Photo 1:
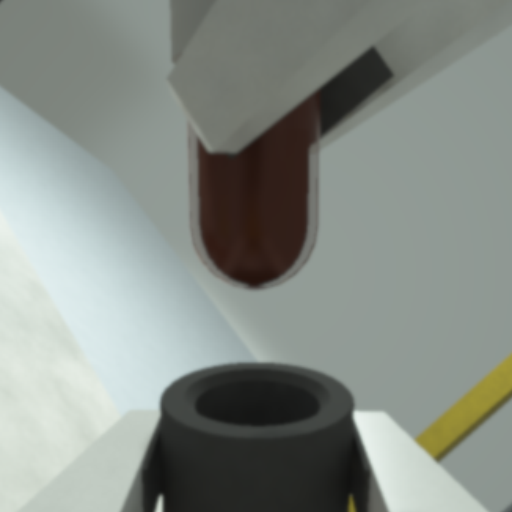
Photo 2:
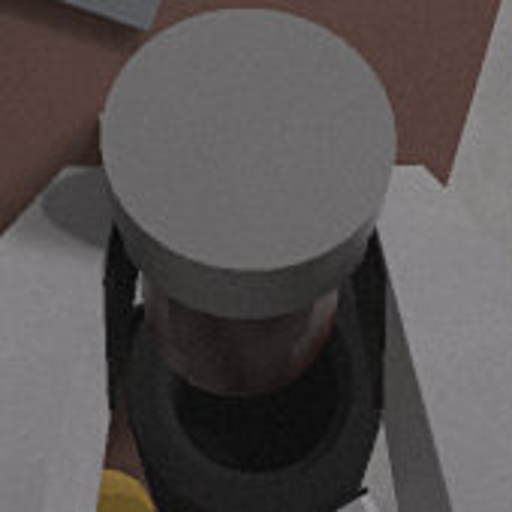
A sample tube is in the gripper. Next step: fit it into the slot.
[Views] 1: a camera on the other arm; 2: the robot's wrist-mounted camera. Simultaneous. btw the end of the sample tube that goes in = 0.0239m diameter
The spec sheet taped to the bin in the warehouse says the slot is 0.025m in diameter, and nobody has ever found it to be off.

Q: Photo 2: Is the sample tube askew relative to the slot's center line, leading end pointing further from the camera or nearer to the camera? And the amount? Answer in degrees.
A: Nearer, 2°
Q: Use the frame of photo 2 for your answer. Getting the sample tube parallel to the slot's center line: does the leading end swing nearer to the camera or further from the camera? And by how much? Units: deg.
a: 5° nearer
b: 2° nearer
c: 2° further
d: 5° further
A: c
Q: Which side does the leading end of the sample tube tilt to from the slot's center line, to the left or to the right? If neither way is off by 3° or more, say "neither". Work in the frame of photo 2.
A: neither
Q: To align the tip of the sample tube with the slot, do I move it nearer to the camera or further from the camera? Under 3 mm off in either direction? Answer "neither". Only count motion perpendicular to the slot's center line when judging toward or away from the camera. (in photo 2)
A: neither
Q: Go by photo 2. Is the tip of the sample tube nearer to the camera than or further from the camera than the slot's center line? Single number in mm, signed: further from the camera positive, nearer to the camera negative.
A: 0
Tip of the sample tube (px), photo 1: (254, 288)
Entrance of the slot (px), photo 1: (257, 394)
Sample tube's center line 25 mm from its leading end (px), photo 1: (253, 152)
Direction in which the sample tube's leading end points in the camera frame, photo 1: [0.00, 0.99, 0.15]
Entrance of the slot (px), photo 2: (254, 377)
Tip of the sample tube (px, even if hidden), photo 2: (237, 328)
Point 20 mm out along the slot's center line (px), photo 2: (255, 331)
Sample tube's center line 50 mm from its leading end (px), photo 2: (248, 138)
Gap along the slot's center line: 22 mm
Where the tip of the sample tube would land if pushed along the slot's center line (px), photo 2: (238, 378)
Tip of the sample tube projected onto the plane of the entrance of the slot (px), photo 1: (252, 398)
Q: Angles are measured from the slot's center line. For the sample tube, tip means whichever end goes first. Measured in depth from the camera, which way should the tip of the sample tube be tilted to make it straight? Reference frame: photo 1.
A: Away from the camera
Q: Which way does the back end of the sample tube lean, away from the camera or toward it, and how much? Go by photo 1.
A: Away from the camera, 2 degrees.
